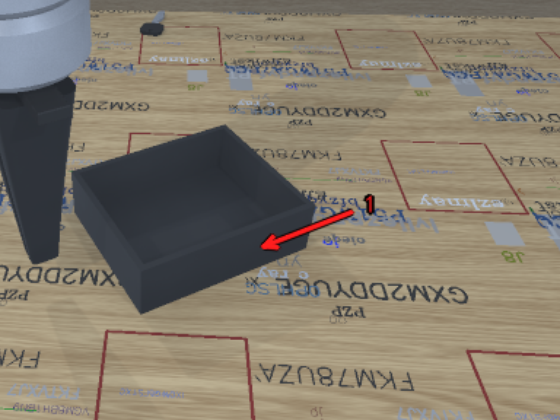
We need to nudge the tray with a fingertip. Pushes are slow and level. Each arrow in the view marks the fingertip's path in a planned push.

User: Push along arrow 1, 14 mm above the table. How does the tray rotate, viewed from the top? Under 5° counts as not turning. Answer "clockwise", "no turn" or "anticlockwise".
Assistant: clockwise
